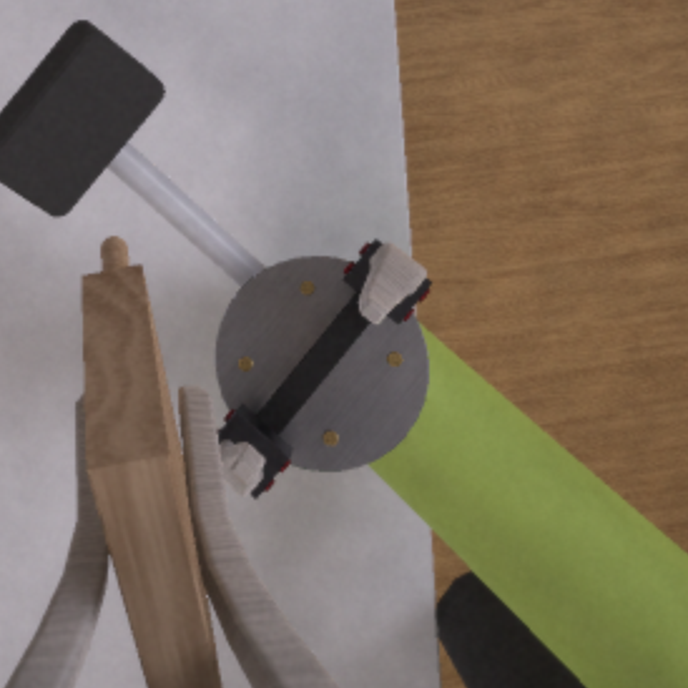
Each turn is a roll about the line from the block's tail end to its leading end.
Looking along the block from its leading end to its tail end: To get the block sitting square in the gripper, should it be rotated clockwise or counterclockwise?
counterclockwise

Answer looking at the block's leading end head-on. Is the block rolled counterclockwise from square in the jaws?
no
